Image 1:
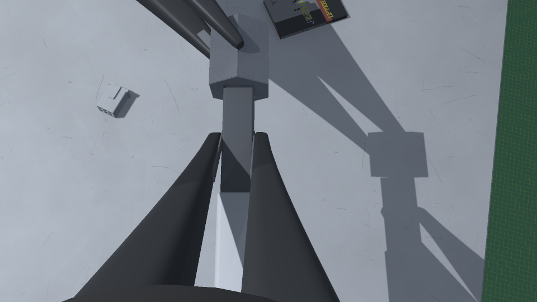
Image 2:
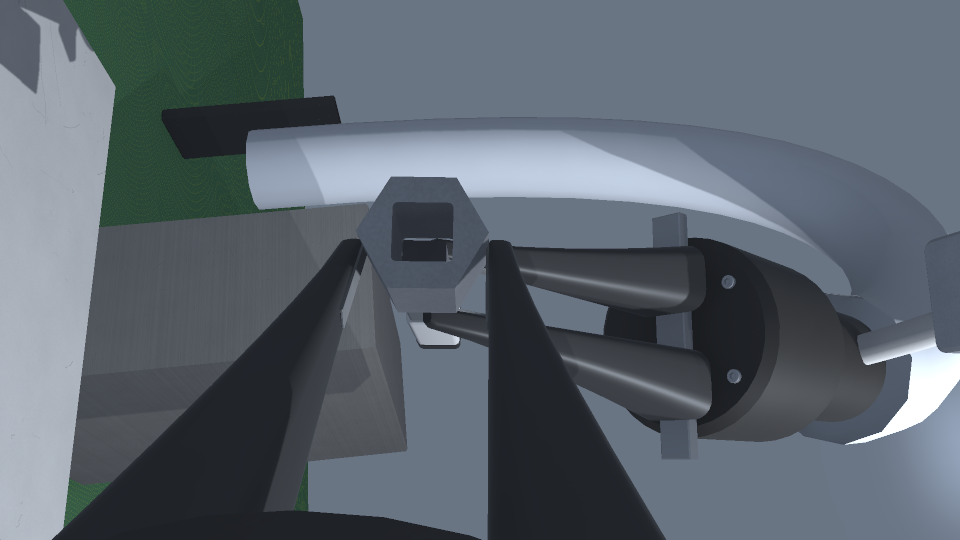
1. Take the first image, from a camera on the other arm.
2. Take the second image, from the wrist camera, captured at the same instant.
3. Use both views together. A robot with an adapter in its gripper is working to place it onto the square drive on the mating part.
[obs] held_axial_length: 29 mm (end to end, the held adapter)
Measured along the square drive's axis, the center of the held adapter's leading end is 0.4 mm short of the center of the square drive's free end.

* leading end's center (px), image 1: (239, 91)
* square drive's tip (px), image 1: (239, 94)
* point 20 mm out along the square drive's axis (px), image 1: (240, 53)
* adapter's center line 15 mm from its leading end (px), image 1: (240, 60)
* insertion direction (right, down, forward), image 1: [0.00, 0.95, -0.32]
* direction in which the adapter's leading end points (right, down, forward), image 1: [0.00, 0.95, -0.30]
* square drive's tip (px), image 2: (420, 264)
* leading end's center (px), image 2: (428, 263)
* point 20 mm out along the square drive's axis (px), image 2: (414, 244)
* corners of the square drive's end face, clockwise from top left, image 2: (395, 240), (446, 240), (445, 290), (394, 289)
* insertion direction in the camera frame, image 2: [0.00, 0.23, 0.97]
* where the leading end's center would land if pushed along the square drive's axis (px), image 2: (428, 264)
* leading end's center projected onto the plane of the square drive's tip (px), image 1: (239, 92)
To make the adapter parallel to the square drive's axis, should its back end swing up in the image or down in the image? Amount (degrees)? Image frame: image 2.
0°
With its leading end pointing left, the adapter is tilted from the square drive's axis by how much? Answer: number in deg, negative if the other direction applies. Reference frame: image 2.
1
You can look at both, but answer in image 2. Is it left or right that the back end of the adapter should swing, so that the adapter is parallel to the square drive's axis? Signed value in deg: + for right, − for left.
-1
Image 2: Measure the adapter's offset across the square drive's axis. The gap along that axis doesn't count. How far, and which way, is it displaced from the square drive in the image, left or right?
2 mm right
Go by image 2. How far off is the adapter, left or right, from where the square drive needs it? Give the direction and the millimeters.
2 mm right
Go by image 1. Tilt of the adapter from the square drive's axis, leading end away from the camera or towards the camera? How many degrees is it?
1° away
